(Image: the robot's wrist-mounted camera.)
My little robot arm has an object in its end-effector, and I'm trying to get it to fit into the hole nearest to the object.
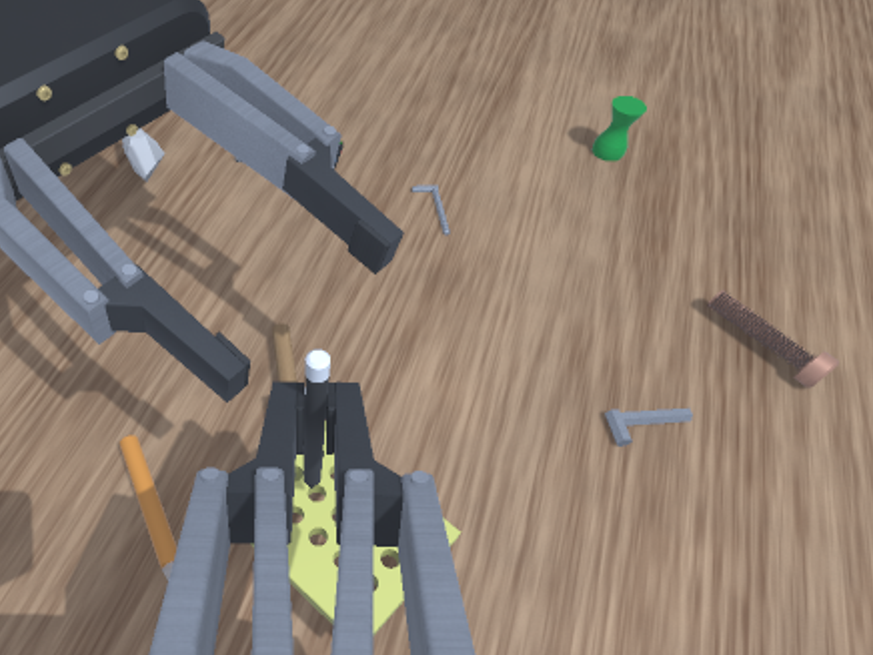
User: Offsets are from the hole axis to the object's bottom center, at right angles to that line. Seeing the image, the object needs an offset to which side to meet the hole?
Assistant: The right

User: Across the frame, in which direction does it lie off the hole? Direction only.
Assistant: left

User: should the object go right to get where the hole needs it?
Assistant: yes
